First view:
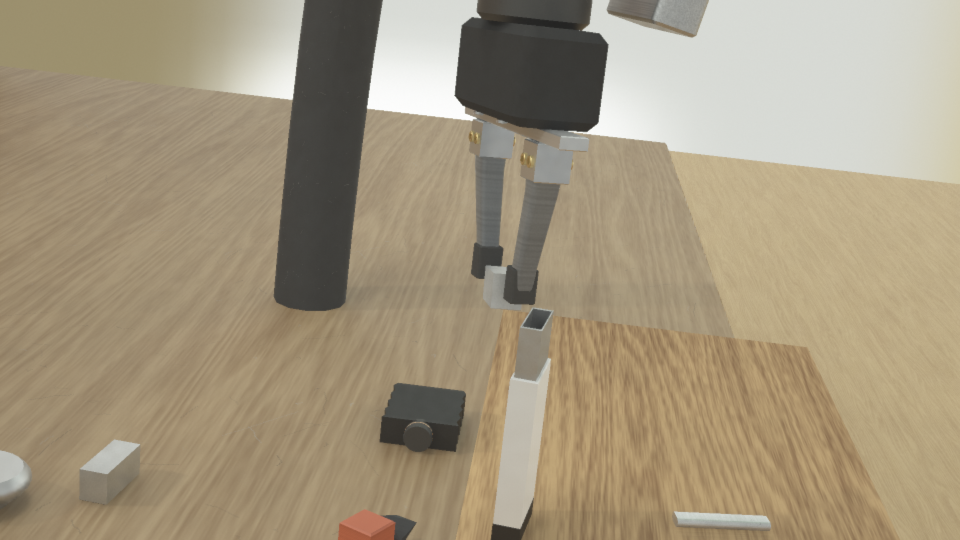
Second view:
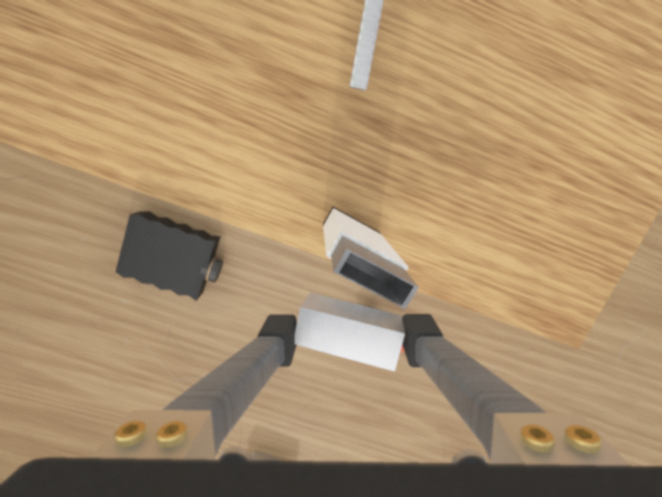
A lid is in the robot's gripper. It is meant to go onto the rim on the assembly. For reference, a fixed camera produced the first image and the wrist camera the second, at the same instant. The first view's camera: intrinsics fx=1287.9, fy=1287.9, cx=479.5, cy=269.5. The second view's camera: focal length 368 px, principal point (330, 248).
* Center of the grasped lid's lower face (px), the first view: (501, 304)
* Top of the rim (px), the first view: (537, 318)
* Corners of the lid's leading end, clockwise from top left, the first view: (482, 298), (511, 300), (521, 310), (490, 308)
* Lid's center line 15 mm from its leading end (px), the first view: (504, 273)
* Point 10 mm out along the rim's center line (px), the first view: (539, 298)
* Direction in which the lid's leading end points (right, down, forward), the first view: [-0.09, 0.99, 0.09]
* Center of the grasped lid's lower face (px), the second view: (352, 320)
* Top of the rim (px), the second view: (376, 279)
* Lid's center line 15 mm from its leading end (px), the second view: (347, 337)
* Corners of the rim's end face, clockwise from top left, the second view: (346, 248), (419, 287), (405, 309), (333, 271)
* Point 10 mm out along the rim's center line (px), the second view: (381, 288)
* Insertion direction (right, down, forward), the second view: [-0.04, -0.24, 0.97]
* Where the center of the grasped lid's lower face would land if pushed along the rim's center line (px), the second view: (351, 316)
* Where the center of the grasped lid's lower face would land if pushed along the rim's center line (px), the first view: (500, 311)

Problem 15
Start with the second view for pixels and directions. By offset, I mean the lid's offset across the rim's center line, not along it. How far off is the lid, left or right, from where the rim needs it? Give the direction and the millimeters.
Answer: 14.1 mm left

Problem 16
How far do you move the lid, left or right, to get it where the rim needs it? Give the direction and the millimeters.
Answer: 14.1 mm right

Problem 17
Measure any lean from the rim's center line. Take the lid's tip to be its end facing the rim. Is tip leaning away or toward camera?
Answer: away

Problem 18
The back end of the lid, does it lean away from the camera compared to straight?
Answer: No

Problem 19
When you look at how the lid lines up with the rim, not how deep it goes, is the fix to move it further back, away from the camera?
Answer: No

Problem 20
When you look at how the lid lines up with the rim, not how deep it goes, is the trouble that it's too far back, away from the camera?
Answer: Yes

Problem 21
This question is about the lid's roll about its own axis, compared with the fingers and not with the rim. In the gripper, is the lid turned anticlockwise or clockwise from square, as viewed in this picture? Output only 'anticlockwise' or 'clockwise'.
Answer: clockwise

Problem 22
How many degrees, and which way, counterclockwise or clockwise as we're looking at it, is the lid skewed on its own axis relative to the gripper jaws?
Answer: 13 degrees clockwise

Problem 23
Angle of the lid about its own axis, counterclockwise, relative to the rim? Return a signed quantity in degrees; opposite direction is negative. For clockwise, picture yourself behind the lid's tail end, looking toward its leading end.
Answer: 17

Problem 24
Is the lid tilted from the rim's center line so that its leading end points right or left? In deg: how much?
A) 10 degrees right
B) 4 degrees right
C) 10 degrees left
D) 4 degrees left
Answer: A
